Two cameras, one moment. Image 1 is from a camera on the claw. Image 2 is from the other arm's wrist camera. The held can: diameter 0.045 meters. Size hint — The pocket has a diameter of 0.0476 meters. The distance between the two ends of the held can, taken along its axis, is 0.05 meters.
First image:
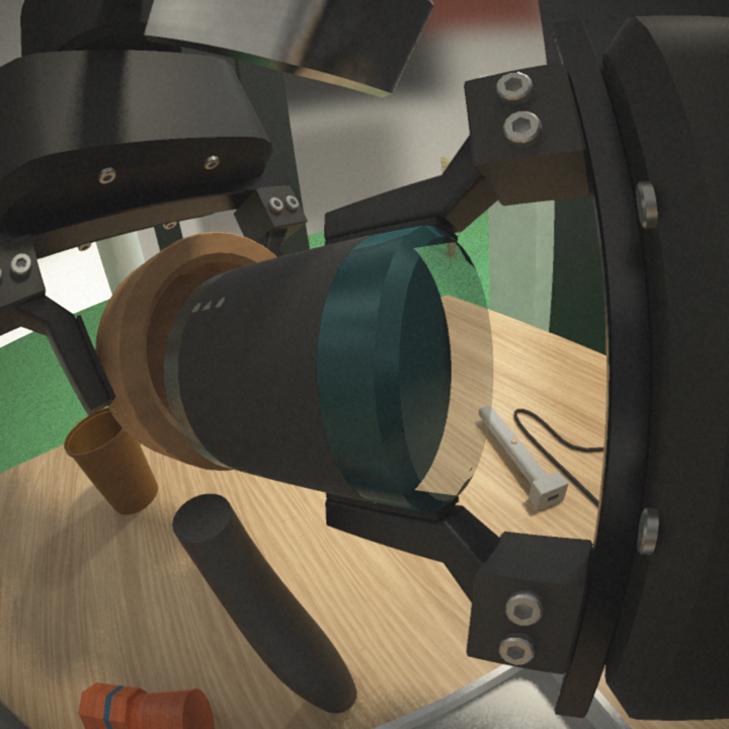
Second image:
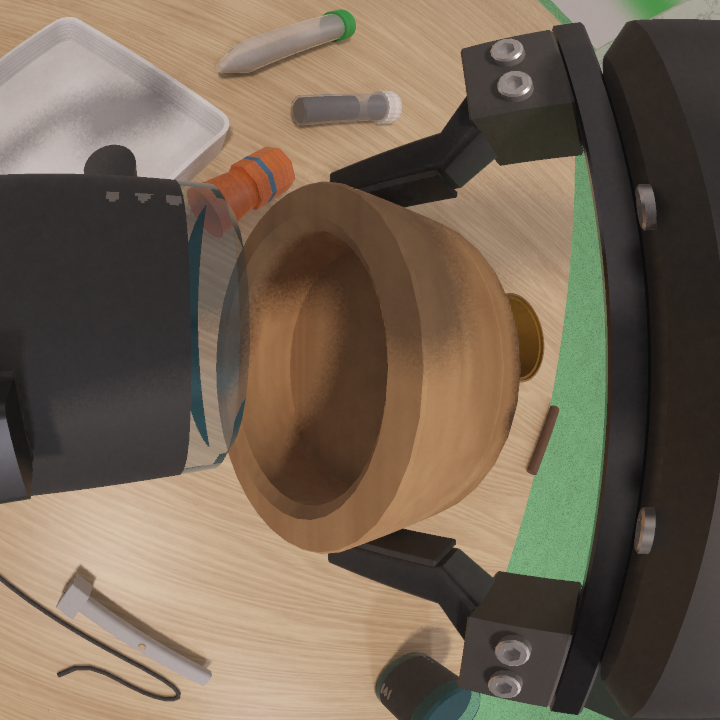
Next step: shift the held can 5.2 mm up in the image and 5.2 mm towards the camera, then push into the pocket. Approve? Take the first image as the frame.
Not yet. That move goes the wrong way. Swing the held can's back end 5 deg towards the camera, pivoting on its leading end. Shift the held can 5.2 mm up in the image and 5.2 mm away from the camera. Then push it straight in.
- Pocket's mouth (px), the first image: (233,349)
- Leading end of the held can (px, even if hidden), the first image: (246,369)
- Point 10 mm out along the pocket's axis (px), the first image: (255,346)
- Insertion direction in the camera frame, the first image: [-0.81, 0.03, 0.59]
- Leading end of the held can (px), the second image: (203,326)
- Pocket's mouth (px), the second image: (279,367)
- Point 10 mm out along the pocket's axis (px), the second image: (224,367)
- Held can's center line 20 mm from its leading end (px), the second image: (81,331)
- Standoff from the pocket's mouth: 12.6 mm
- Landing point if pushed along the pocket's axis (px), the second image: (270,330)
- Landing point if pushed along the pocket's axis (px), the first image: (218,371)
